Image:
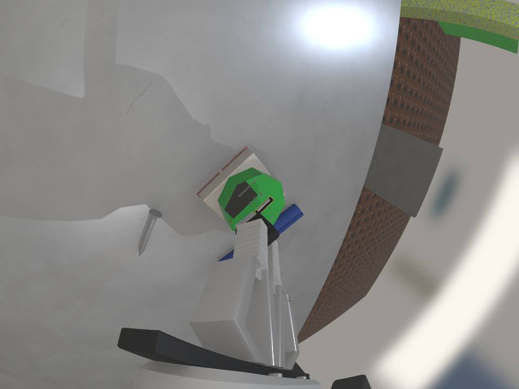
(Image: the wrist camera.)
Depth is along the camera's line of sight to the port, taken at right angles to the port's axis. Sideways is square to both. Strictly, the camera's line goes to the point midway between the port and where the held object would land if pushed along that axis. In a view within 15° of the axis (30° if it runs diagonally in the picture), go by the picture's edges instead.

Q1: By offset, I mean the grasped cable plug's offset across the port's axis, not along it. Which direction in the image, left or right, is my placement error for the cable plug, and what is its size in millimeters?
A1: Left, 17.3 mm
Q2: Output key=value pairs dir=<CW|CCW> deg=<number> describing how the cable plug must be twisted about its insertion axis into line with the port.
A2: dir=CCW deg=8
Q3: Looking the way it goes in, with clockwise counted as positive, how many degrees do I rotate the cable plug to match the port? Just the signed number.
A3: -8
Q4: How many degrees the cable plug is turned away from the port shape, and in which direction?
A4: 8° clockwise
